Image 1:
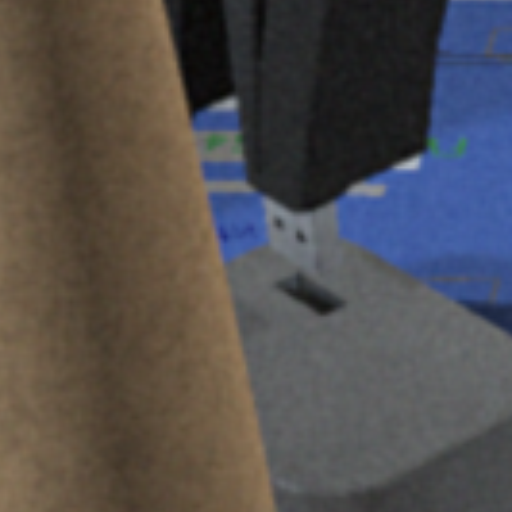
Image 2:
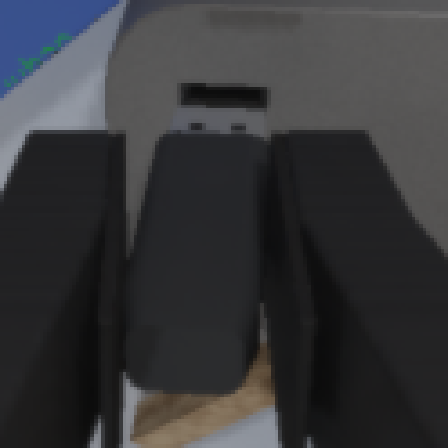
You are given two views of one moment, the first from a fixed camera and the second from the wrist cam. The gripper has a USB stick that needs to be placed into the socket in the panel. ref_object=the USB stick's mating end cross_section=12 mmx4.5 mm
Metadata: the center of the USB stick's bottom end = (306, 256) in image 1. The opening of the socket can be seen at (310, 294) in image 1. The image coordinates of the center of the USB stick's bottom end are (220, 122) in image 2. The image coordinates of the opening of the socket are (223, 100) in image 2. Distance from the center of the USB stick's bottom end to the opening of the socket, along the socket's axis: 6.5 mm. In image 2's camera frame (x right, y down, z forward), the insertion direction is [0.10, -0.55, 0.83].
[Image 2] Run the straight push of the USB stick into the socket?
Yes. It's lined up and straight, so guide it straight in.
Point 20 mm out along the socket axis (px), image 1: (297, 178)
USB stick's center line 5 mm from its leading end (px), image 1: (302, 228)
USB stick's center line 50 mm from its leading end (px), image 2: (185, 352)
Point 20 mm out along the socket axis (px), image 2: (212, 172)
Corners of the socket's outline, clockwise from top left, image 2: (178, 82), (269, 86), (267, 118), (178, 114)
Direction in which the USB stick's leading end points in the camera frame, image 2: [0.10, -0.55, 0.83]
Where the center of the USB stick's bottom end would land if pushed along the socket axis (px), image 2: (223, 100)
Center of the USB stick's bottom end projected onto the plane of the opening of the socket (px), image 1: (310, 294)

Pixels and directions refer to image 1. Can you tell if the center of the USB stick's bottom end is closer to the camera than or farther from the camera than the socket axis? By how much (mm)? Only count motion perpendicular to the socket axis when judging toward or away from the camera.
0.0 mm
